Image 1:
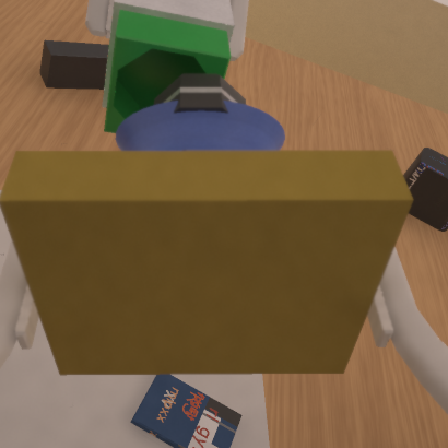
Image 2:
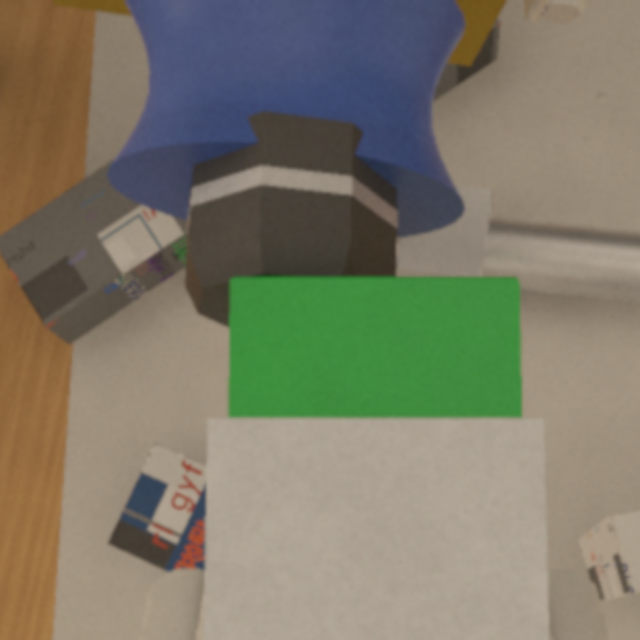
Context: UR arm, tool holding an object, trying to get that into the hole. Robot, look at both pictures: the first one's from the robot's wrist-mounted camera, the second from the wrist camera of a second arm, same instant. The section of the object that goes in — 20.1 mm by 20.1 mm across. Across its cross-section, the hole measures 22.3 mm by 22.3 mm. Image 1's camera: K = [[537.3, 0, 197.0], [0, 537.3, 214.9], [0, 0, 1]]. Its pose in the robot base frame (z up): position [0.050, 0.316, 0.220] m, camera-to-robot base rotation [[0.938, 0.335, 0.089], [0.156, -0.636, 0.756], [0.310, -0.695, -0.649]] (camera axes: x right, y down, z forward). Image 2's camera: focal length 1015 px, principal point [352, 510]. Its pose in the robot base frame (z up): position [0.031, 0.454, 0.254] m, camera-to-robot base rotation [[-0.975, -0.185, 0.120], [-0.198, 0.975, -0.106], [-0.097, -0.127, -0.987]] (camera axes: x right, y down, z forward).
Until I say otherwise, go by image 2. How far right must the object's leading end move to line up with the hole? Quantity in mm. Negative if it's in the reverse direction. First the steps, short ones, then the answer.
Leading end at [287, 309], hole at [372, 320]
Gap along the axis ≈ 1.2 mm
Pushed straight in, it lands at [287, 321]
Its miss has a component of 84.4 px left
Scale that way ≈ 10.1 px/mm
Offset = 84.4 / 10.1 = 8.4 mm
Answer: 8.4
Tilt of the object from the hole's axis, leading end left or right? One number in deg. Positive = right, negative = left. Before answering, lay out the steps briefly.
Leading end at [287, 309]
30 mm back along its center line: [295, 33]
If it were straight, that would be at [290, 28]
The difference has a component of 5.3 px right
At about 9.66 px/mm, that's 5.3 / 9.66 = 0.5 mm
Its back end leans asin(0.5 / 30) = 1° that way, so its leading end points left
Answer: -1
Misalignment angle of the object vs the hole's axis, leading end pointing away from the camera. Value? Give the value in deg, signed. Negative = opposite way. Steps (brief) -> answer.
Leading end at [287, 309]
30 mm back along its center line: [295, 33]
If it were straight, that would be at [290, 28]
The difference has a component of 4.8 px farther from the camera
At about 5.77 px/mm, that's 4.8 / 5.77 = 0.8 mm
Its back end leans asin(0.8 / 30) = 2° that way, so its leading end points closer to the camera
Answer: -2
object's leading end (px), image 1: [199, 107]
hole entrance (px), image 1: [164, 96]
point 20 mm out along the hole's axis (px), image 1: [162, 149]
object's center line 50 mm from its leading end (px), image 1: [203, 279]
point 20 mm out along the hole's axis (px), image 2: [371, 129]
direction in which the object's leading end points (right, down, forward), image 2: [-0.02, 0.99, -0.16]
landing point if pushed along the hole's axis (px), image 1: [199, 104]
